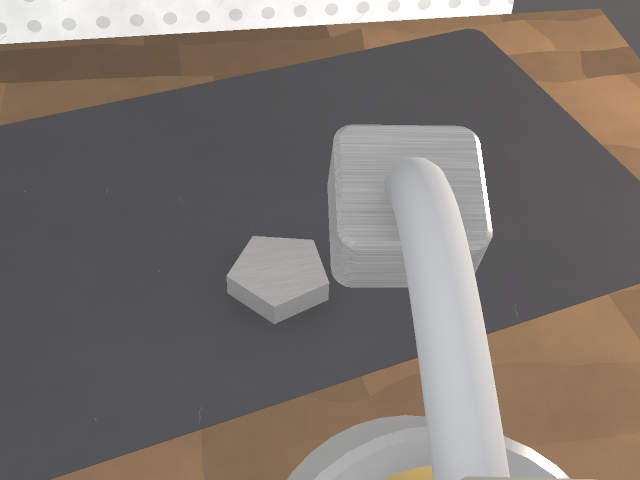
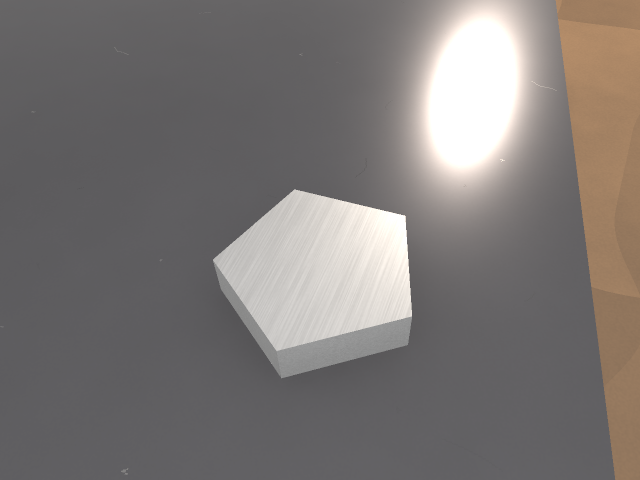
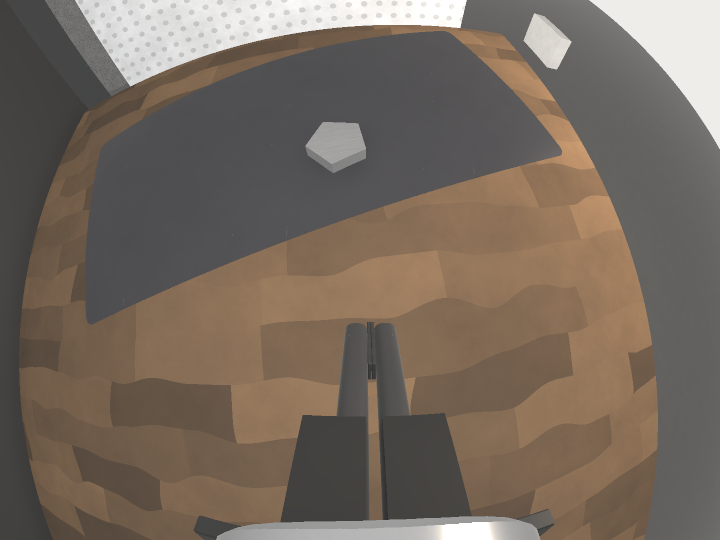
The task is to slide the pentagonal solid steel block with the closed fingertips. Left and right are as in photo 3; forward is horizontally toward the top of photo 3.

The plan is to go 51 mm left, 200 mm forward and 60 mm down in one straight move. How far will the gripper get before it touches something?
About 180 mm
